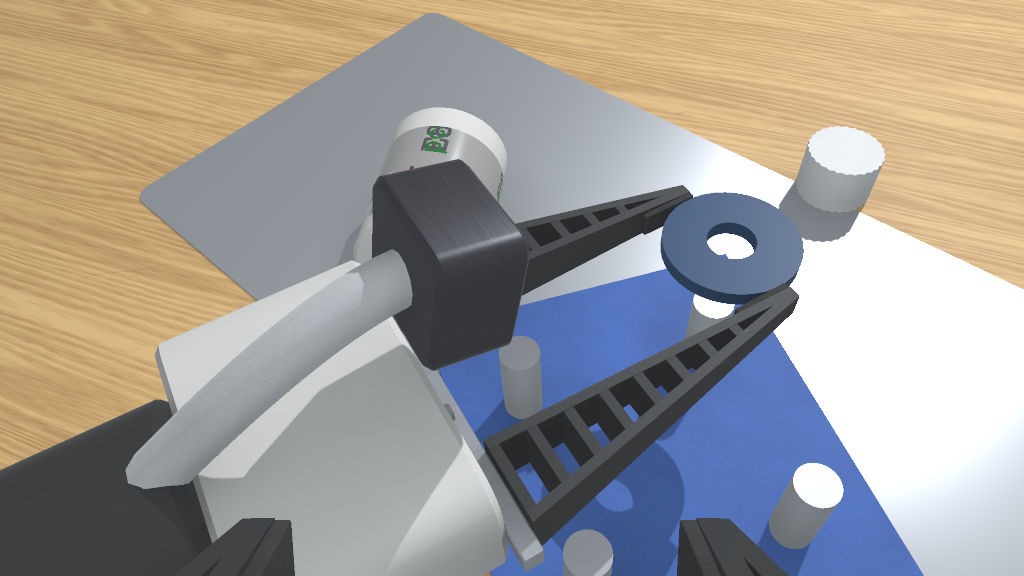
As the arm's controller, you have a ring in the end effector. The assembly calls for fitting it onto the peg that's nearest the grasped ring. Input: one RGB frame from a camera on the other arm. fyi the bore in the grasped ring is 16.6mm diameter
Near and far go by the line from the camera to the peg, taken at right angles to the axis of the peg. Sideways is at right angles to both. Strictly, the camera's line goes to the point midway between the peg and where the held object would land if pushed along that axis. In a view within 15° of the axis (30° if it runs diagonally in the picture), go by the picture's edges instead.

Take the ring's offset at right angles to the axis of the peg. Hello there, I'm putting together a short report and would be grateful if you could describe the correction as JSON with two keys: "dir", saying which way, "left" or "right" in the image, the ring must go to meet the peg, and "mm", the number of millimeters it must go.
{"dir": "left", "mm": 0.7}
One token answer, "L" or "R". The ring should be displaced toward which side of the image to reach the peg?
L
